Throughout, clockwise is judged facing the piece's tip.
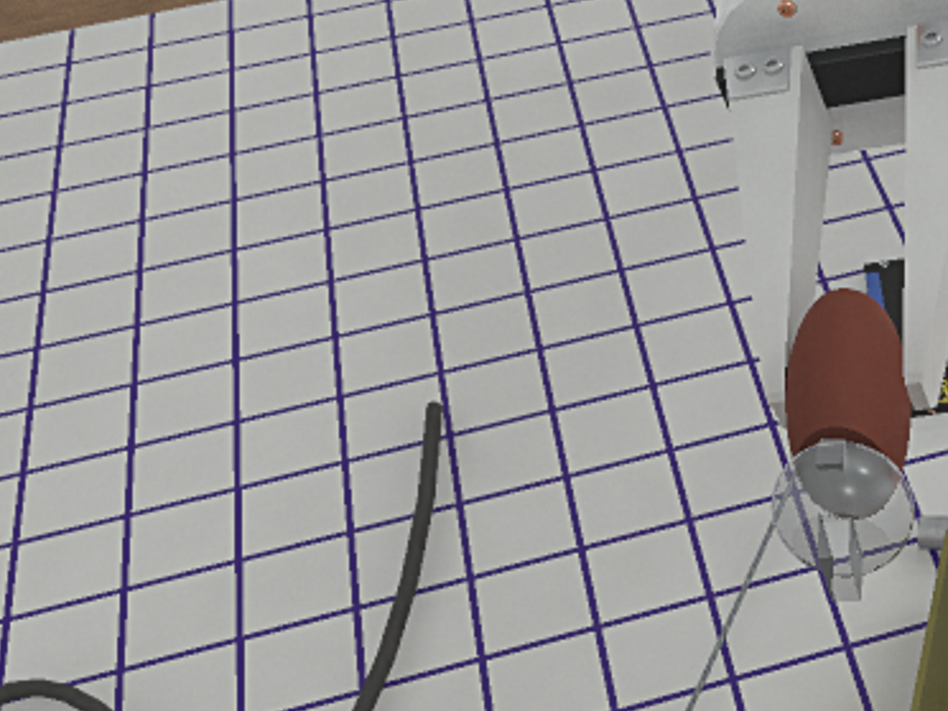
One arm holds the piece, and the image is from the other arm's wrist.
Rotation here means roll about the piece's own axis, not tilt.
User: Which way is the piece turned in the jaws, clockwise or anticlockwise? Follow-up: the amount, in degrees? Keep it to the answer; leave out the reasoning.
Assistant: clockwise, 8°
